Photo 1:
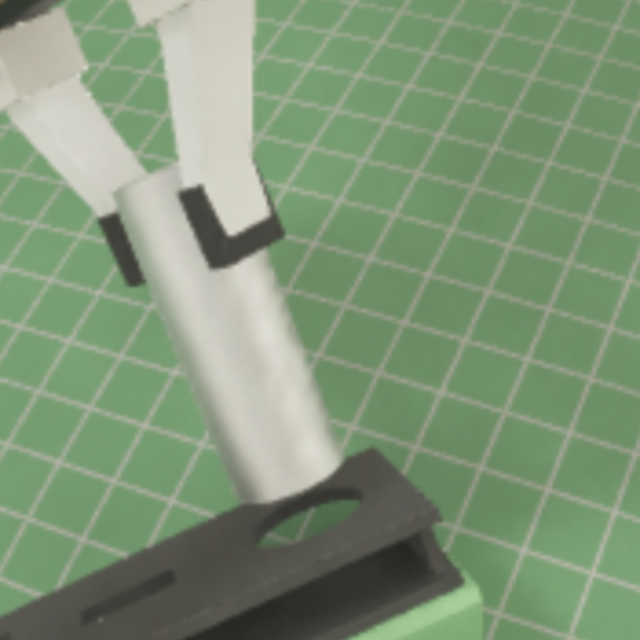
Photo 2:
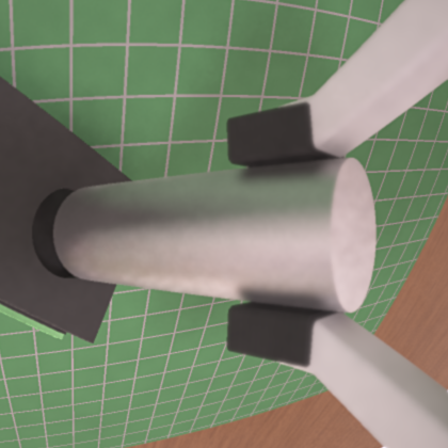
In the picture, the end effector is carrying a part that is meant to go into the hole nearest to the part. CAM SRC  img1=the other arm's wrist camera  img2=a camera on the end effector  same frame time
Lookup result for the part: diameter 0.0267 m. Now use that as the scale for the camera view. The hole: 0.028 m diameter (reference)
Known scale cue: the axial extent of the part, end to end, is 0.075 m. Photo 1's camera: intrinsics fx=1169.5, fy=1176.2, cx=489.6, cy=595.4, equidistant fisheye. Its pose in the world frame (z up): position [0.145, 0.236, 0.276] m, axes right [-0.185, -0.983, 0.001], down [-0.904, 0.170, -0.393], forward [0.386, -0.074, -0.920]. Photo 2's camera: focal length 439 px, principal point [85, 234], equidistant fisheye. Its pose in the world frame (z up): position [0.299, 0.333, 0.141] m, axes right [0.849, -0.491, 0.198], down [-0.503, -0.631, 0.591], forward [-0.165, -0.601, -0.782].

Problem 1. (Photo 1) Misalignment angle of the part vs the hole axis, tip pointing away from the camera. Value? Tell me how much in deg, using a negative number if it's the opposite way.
0

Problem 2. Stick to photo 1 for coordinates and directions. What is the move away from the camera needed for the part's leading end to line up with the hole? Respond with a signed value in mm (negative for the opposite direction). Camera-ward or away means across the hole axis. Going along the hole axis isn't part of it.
0.2

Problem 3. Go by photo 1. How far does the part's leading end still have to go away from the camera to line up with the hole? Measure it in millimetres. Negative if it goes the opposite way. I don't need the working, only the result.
0.2
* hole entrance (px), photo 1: [306, 515]
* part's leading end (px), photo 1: [289, 475]
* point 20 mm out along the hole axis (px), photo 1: [275, 438]
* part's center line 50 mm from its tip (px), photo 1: [209, 272]
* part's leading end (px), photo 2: [92, 233]
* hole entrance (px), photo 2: [71, 233]
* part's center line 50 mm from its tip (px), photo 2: [242, 234]
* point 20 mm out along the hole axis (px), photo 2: [114, 232]
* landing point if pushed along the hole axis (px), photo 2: [70, 233]
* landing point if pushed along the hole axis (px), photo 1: [306, 516]

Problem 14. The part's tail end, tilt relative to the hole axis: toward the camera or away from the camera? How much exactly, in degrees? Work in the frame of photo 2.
0°
